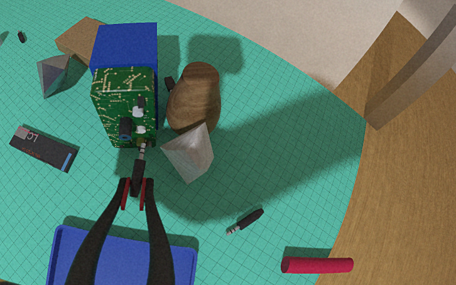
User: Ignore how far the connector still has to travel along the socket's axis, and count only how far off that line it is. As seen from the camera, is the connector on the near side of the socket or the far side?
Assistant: far

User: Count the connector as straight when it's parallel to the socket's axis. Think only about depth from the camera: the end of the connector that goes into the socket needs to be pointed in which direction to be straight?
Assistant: Away from the camera

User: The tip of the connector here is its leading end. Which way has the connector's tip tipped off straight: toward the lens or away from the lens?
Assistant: Toward the lens, by 5°.

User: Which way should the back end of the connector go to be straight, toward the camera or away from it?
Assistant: Toward the camera, by 5°.

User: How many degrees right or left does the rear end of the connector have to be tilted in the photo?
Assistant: 9° right.

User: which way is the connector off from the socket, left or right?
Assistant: right
